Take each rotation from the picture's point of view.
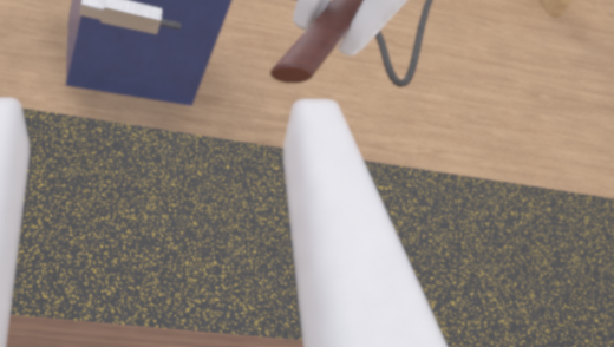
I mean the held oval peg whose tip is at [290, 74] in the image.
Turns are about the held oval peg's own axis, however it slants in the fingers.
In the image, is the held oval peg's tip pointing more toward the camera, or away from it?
toward
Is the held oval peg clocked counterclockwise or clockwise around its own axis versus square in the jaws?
counterclockwise
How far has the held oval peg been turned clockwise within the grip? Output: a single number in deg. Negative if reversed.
-31
